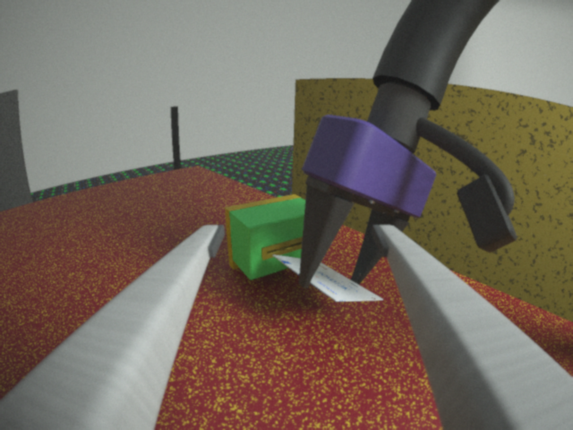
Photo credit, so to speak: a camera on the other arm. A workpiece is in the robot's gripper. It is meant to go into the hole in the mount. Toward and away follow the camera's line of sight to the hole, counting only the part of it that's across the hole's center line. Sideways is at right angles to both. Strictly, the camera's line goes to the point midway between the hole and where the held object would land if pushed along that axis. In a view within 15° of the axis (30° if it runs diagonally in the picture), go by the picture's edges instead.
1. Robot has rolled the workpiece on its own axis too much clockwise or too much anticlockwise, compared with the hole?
clockwise
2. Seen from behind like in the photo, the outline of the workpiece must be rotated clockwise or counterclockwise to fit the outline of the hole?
counterclockwise
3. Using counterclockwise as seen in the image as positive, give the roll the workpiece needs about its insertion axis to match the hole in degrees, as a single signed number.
22.6
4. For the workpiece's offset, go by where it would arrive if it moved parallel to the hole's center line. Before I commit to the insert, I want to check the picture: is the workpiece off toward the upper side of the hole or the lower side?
It's off toward the lower side in the picture.
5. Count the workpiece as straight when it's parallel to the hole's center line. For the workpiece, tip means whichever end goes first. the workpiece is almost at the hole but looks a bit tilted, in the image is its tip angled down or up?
its tip is angled down.
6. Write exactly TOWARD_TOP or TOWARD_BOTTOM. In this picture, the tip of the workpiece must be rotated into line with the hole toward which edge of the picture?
TOWARD_TOP
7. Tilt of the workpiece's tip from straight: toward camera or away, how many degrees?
Away, 4.6°
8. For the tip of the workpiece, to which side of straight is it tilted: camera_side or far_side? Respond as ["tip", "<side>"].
["tip", "far_side"]
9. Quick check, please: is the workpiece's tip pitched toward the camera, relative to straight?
No
